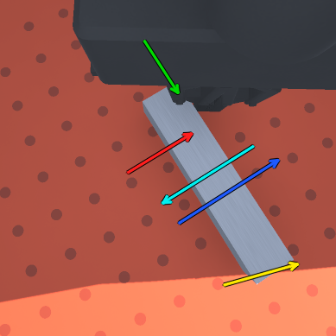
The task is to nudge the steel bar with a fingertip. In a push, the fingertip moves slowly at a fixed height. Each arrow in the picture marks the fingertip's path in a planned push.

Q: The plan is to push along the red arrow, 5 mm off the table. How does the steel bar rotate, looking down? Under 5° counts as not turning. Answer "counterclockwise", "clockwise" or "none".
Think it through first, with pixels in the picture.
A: The push goes from (128, 172) to (191, 134).
In the picture, it goes mostly right.
The center of mass is at (210, 177).
The push's line passes above the center of mass.
Pushing right, above the center of mass, turns it clockwise.
Answer: clockwise
